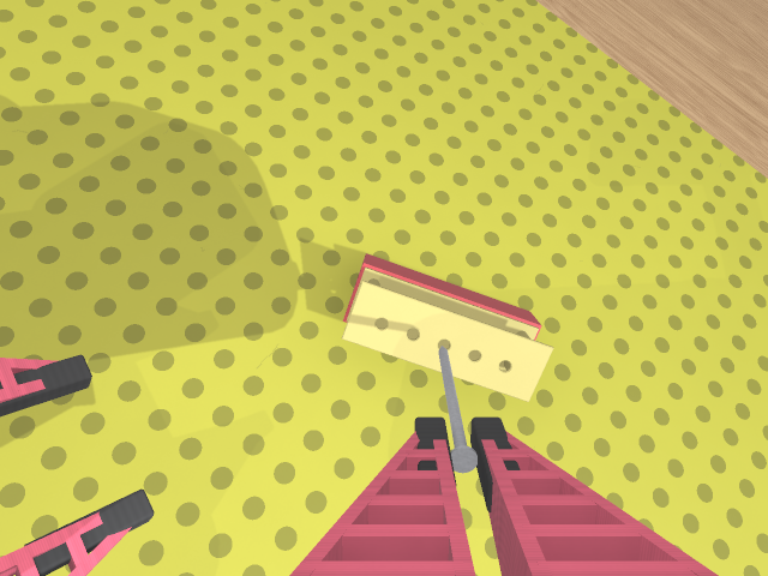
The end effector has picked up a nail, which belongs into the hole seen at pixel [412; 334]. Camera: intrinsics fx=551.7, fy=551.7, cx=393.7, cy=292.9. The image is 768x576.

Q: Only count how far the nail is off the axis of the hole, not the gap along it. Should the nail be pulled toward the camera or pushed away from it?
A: pulled
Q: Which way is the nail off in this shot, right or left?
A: It's off to the right.
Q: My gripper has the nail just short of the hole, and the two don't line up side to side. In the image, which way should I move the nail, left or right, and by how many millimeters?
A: Left, 9.8 mm
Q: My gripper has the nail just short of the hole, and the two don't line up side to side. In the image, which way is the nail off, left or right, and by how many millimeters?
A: Right, 9.8 mm
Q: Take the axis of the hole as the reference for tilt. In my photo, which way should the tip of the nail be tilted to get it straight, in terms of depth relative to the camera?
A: Away from the camera
